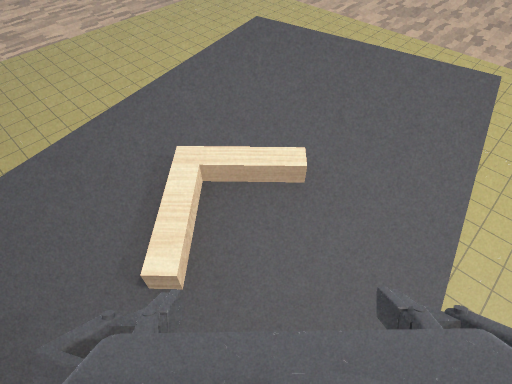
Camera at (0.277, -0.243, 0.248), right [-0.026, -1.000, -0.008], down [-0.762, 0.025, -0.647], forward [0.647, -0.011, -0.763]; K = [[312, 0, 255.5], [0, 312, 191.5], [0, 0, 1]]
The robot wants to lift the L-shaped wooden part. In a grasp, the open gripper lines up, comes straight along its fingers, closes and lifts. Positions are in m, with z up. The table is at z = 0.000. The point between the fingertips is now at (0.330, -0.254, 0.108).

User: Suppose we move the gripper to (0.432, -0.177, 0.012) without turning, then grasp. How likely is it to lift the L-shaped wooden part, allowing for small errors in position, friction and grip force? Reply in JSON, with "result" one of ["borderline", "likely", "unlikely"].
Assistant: {"result": "likely"}

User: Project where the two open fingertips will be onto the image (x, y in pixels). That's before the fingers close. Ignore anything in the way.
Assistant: (131, 233) and (229, 232)

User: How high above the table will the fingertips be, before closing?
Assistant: 0.012 m
